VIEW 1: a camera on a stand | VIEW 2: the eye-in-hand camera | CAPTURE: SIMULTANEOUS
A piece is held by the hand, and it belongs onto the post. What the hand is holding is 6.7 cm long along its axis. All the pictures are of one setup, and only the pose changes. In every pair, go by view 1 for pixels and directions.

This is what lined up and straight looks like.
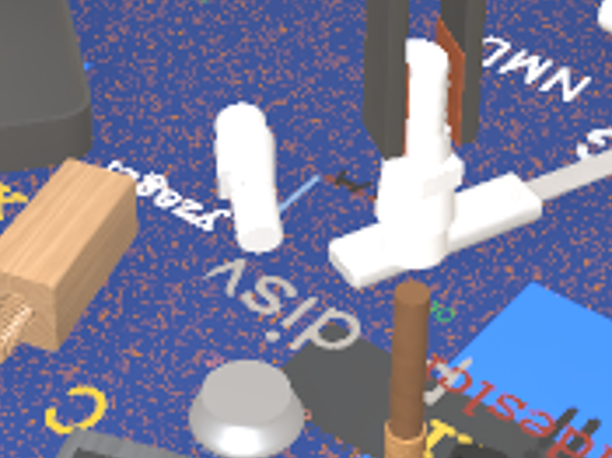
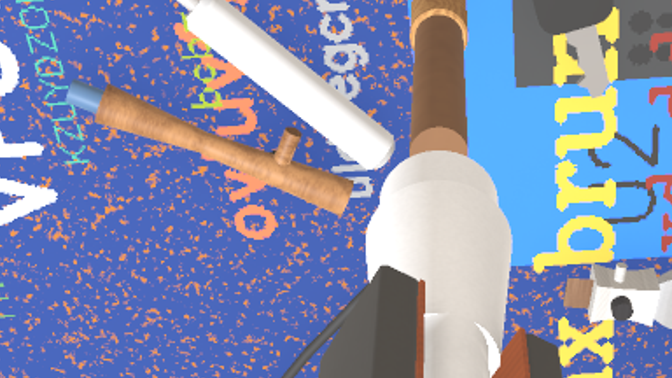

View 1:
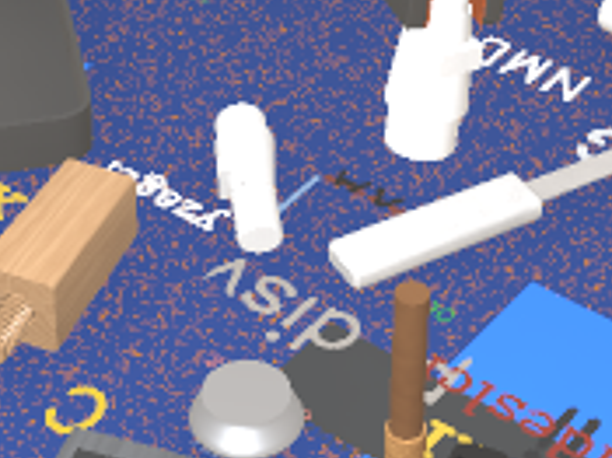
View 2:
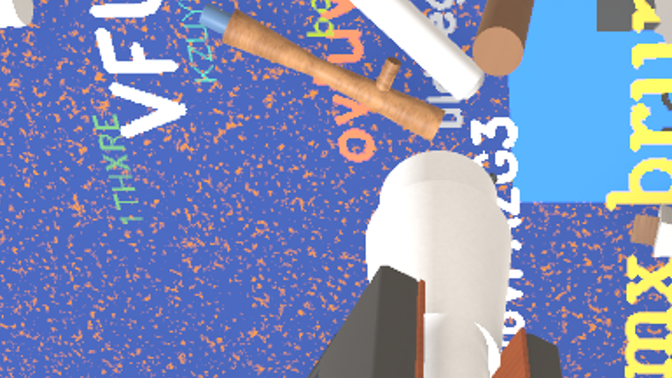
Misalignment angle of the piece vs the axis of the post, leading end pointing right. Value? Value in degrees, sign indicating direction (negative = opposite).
-5

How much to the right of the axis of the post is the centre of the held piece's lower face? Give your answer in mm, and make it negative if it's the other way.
0

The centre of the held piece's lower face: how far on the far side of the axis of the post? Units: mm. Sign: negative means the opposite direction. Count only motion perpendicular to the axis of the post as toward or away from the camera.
-5

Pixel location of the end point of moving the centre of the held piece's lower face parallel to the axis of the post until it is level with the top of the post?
(412, 304)

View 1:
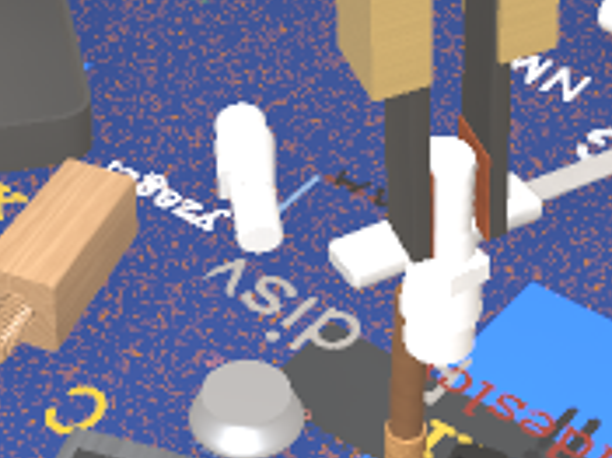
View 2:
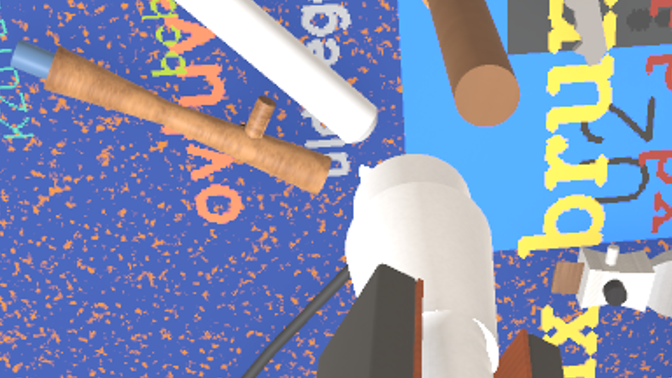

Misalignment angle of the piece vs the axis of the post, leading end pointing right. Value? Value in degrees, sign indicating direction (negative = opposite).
0

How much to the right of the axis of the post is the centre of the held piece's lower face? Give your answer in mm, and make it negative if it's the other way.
+8

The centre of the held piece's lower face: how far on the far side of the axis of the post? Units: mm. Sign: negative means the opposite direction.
-20

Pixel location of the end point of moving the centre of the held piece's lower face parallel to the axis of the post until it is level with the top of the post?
(438, 344)

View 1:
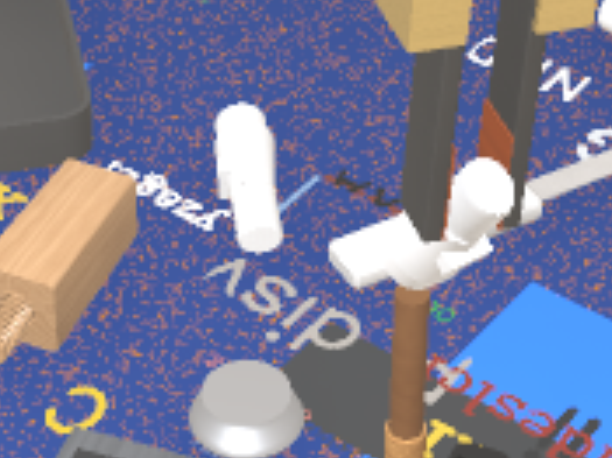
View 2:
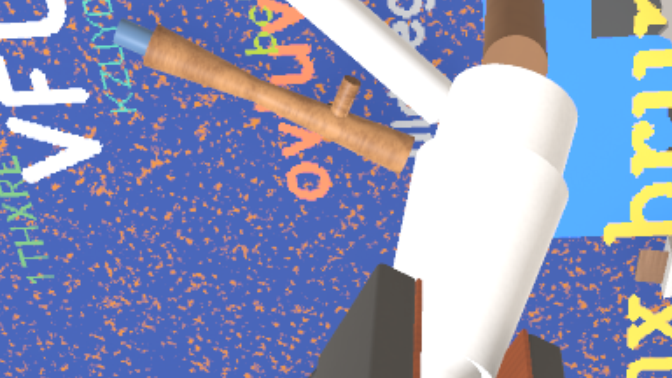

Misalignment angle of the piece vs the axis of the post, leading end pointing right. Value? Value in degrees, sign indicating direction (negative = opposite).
-16

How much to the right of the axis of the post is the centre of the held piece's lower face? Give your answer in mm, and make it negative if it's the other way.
0

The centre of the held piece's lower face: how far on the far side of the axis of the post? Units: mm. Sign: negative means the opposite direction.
0

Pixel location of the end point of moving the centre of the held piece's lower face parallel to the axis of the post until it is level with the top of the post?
(412, 293)

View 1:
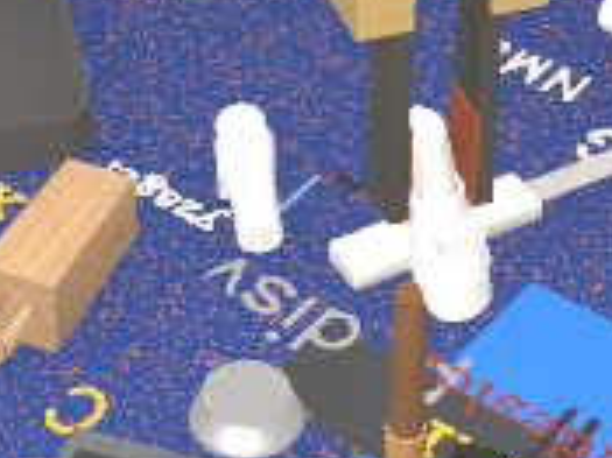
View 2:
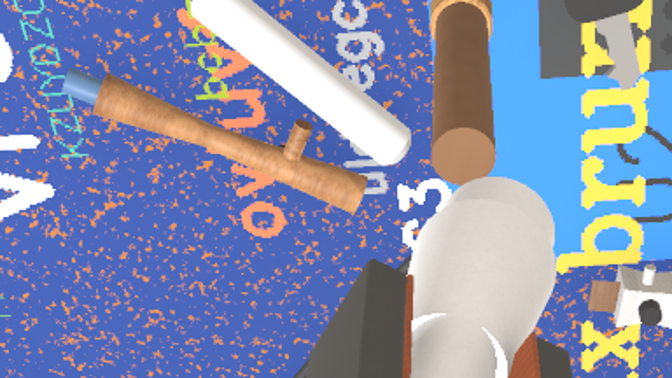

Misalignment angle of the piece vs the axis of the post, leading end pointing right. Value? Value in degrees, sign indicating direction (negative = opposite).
+11

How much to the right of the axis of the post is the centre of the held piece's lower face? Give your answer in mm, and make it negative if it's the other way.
+13

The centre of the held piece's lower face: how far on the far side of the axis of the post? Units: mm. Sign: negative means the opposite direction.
-3

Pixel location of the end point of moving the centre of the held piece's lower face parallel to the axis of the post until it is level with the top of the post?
(458, 302)
